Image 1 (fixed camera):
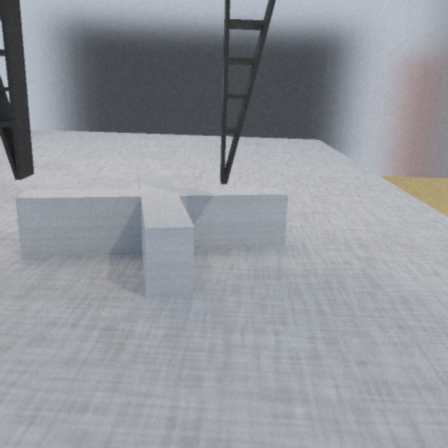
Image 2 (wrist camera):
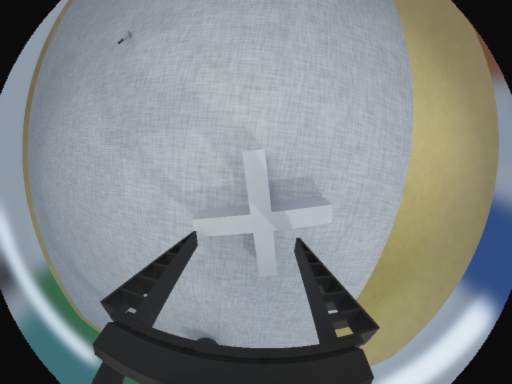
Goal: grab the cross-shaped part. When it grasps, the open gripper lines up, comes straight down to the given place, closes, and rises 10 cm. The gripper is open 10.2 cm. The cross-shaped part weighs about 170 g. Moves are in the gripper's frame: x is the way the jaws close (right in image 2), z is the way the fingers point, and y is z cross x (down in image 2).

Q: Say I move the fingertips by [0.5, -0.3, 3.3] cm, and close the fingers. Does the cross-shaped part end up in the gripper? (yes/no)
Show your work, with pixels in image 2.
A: Open fingertips: [209, 223] and [294, 228]
Their height above the table: 1.0 cm
Way in: a finger hits the cross-shaped part at [200, 224].
Answer: no
